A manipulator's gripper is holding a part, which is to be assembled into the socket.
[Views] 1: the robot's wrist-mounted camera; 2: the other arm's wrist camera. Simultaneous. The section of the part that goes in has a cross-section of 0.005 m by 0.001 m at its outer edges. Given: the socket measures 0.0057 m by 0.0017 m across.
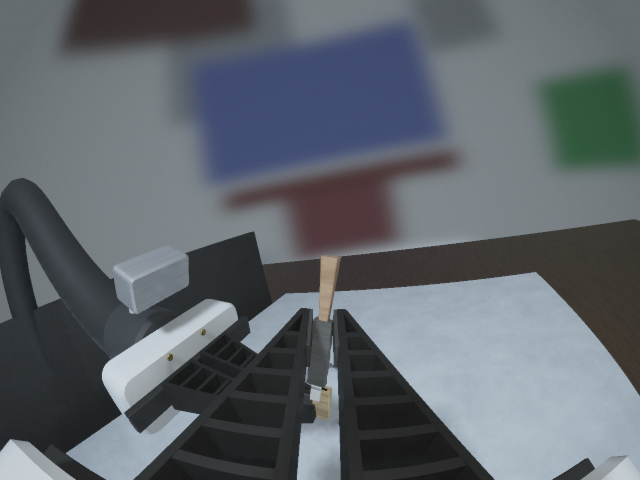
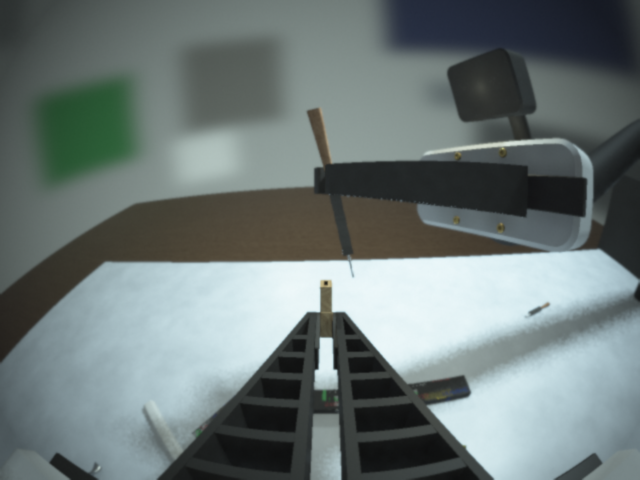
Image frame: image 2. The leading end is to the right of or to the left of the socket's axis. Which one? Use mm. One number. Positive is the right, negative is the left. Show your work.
Leading end at (353, 275), socket at (326, 283)
Gap along the axis ≈ 3.1 mm
Pushed straight in, it lands at (352, 282)
Its miss has a component of 26.7 px to the right
Scale that way ≈ 2.4 px/mm
Offset = 26.7 / 2.4 = 11.1 mm
Answer: 11.1
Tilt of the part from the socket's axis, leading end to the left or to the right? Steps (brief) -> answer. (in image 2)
Leading end at (353, 275)
50 mm back along its center line: (325, 155)
If it were straight, that would be at (354, 152)
The difference has a component of 29.1 px to the left
At about 2.56 px/mm, that's 29.1 / 2.56 = 11.4 mm
Its back end leans asin(11.4 / 50) = 13° that way, so its leading end points to the right
Answer: right
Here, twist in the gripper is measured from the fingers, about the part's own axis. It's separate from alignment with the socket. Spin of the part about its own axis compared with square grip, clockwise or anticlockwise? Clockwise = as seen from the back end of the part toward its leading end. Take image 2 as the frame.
clockwise
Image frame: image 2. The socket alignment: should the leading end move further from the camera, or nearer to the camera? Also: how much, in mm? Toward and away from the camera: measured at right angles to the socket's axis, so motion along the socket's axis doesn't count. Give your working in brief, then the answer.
Image 2: leading end at (353, 275), socket at (326, 283)
Image 1: leading end at (314, 400), socket at (322, 388)
Let g be the gap along the axis, d the offset away from image 2's camera, and s the offset to the right in image 2
s ≈ 11.1 mm
In image 2 it looks 2.9 mm out along the axis: 0.94 g + 0.34 d - 0.02 s = 2.9
In image 1 it looks -3.4 mm across the axis (right is positive): 0.93 d - 0.37 s = -3.4
Solving: g = 3.0 mm, d = 0.8 mm
Answer: 0.8 mm nearer
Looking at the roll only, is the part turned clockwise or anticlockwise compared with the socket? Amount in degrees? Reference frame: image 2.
1° clockwise
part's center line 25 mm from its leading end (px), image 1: (319, 355)
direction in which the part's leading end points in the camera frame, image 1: [-0.10, 0.99, 0.08]
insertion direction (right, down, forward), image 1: [-0.02, 0.96, 0.29]
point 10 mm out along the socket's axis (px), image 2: (326, 259)
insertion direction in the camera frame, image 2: [0.01, 0.98, 0.20]
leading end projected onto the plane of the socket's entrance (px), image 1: (314, 403)
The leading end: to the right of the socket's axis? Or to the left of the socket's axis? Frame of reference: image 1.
left
